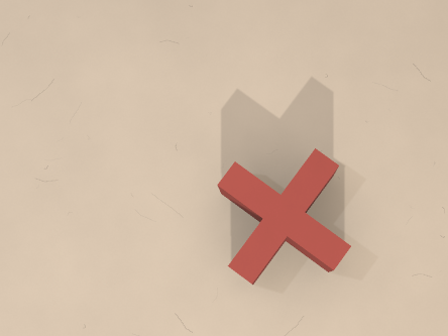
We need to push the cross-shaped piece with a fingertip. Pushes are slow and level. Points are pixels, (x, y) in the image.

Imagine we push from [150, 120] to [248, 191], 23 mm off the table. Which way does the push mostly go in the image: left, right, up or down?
right

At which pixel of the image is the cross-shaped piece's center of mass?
[283, 218]

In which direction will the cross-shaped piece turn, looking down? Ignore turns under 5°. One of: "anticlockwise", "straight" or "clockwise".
straight
